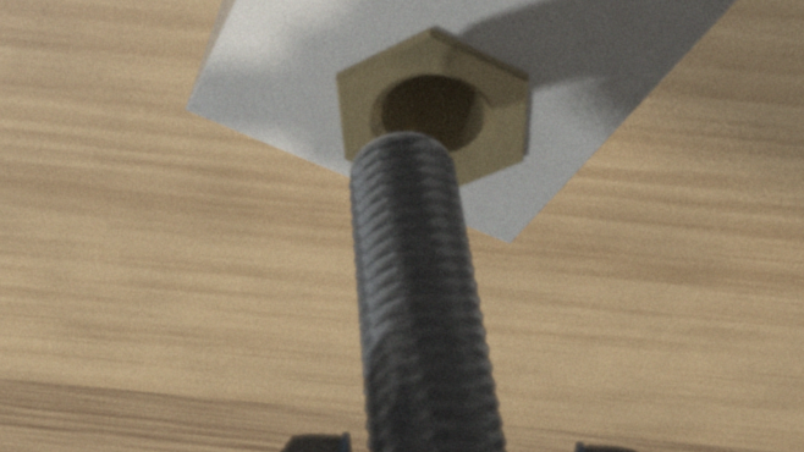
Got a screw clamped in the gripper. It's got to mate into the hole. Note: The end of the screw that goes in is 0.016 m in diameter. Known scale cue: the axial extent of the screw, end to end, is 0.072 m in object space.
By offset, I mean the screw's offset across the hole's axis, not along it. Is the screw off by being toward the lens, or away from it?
Toward the lens, 5 mm.

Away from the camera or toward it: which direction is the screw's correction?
Away from the camera.

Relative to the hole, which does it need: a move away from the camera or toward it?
away

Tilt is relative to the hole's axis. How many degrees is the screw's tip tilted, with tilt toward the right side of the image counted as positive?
-8°

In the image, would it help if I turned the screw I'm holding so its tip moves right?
Yes

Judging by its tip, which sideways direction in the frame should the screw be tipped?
Right

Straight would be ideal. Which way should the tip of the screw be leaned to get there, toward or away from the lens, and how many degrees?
Toward the lens, 2°

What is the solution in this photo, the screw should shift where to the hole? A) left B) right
B

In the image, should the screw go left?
No

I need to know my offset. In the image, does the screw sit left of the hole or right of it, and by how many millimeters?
Left of it, 4 mm
